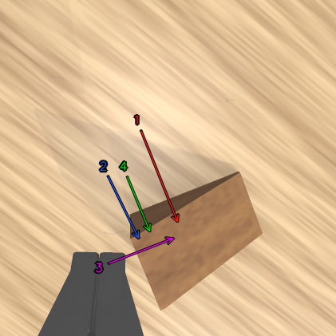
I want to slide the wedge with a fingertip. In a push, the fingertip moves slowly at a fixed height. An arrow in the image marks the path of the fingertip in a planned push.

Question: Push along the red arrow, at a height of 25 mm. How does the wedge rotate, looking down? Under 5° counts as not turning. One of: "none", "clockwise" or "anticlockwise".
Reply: none
